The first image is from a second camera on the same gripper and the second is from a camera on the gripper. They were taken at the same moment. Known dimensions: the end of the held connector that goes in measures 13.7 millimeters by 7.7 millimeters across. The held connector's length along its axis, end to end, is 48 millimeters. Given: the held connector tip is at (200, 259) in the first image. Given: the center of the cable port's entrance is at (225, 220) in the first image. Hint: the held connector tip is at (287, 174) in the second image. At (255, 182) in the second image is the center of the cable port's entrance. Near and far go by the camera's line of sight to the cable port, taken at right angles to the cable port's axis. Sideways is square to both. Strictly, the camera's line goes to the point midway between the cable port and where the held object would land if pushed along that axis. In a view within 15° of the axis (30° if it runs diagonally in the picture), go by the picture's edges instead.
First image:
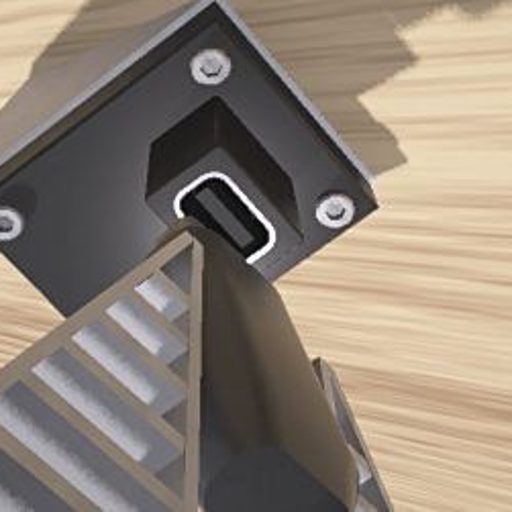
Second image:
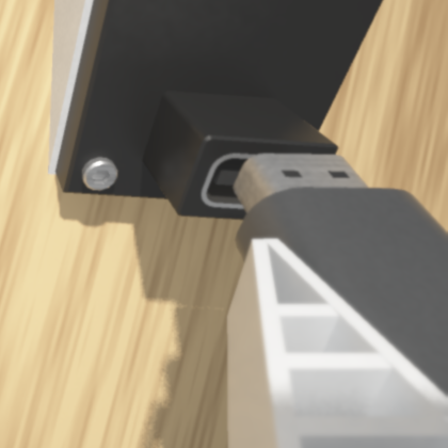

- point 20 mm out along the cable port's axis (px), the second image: (338, 269)
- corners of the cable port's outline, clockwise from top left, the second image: (219, 156), (312, 162), (290, 207), (201, 202)
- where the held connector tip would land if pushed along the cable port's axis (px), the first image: (199, 238)
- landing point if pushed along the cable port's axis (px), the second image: (267, 156)
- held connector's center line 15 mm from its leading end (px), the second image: (344, 256)
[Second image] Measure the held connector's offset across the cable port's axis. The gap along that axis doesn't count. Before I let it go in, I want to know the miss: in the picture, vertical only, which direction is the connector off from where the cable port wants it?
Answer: Up
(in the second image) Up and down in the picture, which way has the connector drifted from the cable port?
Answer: Up
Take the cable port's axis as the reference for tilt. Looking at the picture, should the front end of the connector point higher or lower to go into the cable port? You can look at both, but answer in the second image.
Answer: lower
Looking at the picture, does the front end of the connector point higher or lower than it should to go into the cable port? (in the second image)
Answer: higher
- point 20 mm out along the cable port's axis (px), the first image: (230, 307)
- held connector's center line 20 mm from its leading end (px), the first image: (224, 339)
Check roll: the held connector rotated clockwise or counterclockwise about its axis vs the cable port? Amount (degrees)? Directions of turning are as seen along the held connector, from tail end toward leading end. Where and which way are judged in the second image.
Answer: 4 deg counterclockwise
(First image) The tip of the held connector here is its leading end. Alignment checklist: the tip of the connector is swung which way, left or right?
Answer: left
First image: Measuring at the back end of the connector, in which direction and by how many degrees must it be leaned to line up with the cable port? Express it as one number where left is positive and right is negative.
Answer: +8°
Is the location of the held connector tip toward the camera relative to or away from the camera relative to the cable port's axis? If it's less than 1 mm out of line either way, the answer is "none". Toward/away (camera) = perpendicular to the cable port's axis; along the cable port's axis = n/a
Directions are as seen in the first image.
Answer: away
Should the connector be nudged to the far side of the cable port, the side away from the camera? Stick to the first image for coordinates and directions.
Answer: No
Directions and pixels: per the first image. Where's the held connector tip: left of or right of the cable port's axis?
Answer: left
